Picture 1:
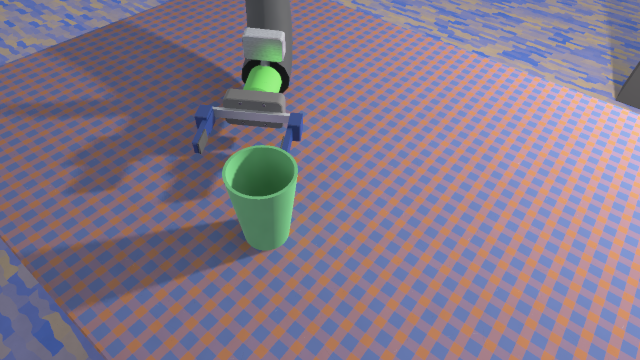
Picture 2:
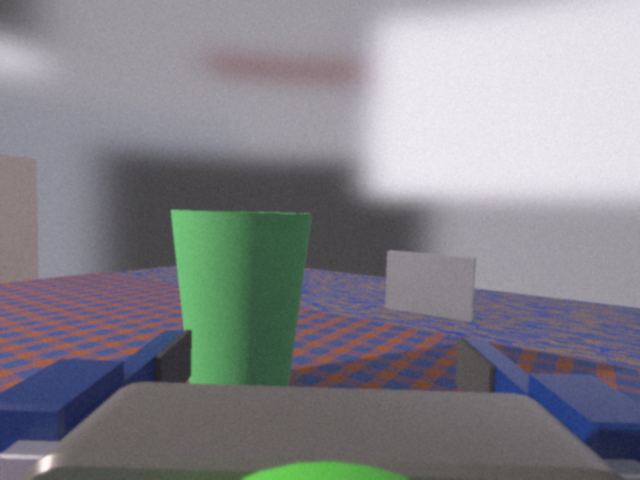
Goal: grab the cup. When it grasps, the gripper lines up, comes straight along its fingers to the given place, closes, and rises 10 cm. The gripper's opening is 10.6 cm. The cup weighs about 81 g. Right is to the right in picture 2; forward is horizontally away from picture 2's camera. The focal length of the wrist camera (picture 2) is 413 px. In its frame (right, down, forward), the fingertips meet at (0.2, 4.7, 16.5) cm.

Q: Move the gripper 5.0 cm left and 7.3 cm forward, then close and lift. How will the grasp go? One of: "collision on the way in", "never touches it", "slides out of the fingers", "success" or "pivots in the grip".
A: success
